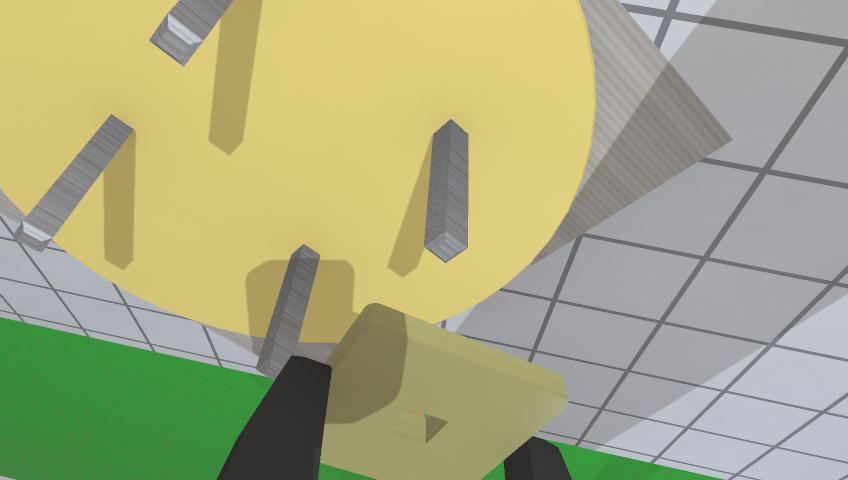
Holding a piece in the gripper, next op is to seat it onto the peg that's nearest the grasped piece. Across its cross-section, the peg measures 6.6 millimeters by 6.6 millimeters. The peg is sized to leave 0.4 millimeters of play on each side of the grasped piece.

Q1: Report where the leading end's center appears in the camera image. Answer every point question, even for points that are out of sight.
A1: [417, 400]

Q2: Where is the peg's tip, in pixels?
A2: [445, 251]

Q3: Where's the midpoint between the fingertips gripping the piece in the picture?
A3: [424, 410]

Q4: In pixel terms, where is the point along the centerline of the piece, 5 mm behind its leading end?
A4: [417, 425]

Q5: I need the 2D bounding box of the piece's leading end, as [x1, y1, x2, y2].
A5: [279, 298, 567, 476]

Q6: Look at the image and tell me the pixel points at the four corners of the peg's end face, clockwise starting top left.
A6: [432, 251], [445, 242], [458, 252], [445, 261]

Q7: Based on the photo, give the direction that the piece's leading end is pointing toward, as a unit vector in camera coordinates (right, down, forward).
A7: [0.00, -0.64, 0.77]

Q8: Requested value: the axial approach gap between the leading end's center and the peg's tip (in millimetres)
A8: 35 mm

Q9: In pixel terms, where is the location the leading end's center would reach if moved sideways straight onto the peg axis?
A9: [439, 392]

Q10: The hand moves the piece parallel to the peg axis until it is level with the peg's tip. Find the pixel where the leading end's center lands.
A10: [428, 260]

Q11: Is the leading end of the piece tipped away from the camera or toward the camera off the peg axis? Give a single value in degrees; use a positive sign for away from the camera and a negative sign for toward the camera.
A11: 2.4

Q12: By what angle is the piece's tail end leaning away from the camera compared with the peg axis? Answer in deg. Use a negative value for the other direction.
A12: -2.4

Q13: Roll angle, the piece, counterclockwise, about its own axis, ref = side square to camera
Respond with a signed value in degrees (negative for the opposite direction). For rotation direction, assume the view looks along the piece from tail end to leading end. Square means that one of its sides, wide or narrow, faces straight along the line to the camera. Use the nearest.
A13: -28.9

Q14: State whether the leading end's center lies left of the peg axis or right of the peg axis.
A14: Left

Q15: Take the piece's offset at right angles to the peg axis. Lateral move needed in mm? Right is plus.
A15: 4 mm

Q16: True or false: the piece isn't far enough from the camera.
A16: False

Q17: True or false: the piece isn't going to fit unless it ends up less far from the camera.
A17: True

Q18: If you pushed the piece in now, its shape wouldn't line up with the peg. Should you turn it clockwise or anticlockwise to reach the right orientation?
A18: Turn it clockwise.

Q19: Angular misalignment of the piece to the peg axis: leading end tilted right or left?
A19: Left
